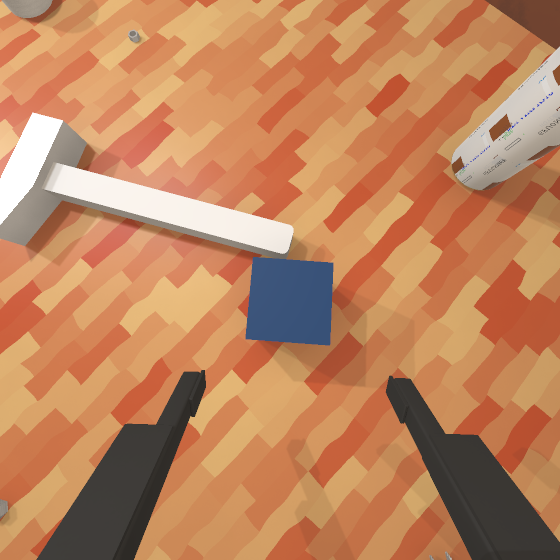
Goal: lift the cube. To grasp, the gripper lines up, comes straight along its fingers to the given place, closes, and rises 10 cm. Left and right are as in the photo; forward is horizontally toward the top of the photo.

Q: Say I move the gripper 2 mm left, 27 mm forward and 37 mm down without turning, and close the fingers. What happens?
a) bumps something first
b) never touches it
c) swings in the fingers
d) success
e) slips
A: d

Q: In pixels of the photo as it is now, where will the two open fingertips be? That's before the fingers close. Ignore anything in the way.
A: [219, 326] and [360, 331]

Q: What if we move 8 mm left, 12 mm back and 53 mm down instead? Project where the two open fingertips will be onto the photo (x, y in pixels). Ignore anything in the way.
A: [214, 381] and [348, 385]

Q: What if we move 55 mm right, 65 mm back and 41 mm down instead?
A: [303, 470] and [452, 475]

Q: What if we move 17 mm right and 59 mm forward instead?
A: [240, 269] and [410, 274]

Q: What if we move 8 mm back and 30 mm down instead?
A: [217, 381] and [369, 386]

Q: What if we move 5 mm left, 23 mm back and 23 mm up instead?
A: [176, 445] and [400, 452]

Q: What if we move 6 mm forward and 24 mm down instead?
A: [216, 359] and [371, 364]

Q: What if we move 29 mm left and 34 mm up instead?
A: [111, 394] and [348, 402]

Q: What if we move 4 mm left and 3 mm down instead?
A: [200, 377] and [378, 382]
